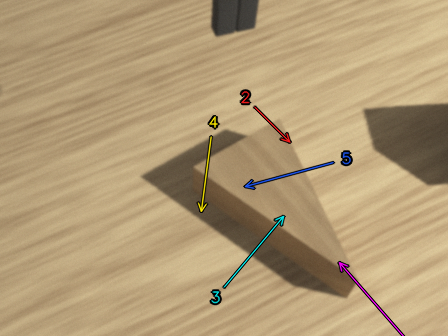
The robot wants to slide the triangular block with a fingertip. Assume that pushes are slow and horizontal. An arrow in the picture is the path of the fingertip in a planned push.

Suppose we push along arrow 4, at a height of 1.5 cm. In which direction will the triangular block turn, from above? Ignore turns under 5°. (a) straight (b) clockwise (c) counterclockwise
c

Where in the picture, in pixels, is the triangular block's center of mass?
[271, 196]

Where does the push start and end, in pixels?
From [211, 136] to [201, 211]
